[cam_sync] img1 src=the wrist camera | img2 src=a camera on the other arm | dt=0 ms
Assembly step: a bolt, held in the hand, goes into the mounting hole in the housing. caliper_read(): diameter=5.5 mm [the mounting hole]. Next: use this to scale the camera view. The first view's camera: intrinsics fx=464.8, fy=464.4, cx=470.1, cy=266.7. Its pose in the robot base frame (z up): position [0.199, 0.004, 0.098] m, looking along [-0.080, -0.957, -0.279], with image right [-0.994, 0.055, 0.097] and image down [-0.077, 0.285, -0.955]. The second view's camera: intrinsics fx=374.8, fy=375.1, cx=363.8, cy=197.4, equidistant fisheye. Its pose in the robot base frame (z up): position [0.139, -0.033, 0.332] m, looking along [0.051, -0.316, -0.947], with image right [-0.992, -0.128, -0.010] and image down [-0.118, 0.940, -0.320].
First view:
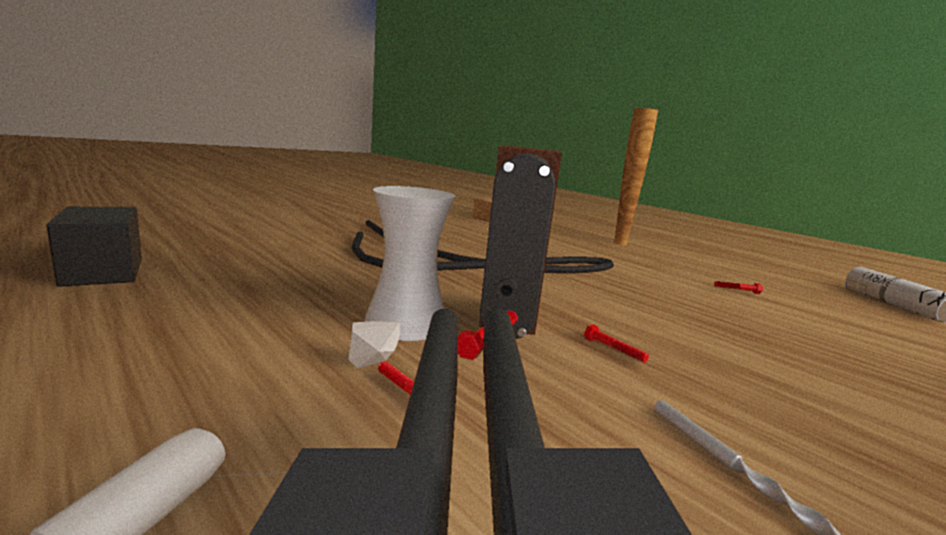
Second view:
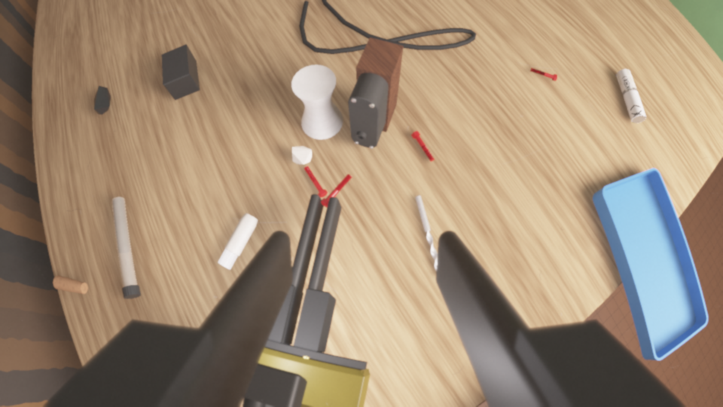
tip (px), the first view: (511, 317)
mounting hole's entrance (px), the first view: (506, 290)
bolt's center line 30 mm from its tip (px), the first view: (472, 343)
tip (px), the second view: (349, 175)
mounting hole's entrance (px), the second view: (360, 137)
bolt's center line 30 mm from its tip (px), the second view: (326, 201)
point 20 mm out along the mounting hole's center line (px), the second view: (353, 156)
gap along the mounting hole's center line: 39.4 mm
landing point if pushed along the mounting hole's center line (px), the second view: (364, 137)
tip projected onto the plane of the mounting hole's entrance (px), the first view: (516, 284)
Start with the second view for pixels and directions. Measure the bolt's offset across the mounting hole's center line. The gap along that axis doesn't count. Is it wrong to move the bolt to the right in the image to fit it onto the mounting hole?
Yes
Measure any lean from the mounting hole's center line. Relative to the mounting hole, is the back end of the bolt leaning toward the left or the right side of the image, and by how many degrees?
Toward the left side, 20 degrees
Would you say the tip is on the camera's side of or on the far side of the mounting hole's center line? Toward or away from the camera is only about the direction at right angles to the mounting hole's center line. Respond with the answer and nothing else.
camera's side
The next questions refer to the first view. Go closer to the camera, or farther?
Farther.
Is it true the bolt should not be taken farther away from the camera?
No
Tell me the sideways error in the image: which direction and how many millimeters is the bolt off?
Right, 3.9 mm
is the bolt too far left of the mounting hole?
no
